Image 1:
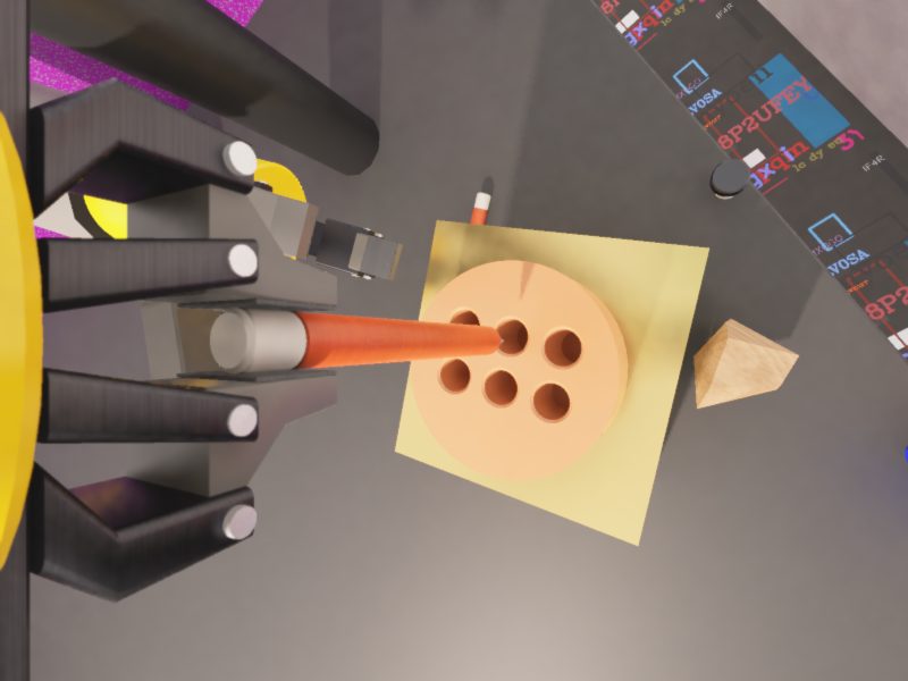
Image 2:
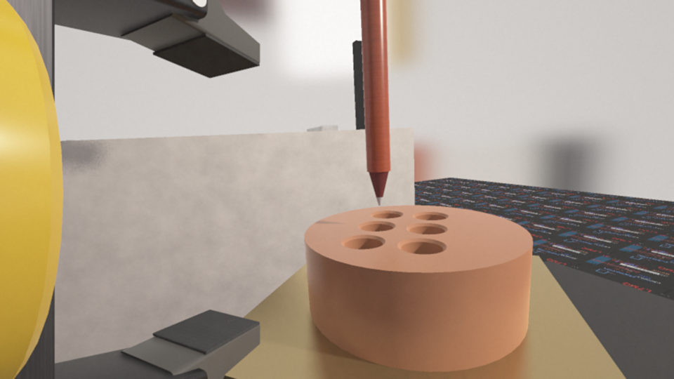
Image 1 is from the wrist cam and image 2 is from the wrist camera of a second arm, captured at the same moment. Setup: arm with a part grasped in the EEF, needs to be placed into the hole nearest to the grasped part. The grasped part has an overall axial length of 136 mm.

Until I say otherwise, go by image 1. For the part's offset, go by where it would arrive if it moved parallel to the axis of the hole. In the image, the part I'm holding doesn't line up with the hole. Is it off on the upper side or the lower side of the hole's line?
lower

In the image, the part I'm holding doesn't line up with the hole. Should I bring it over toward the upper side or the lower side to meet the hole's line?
upper
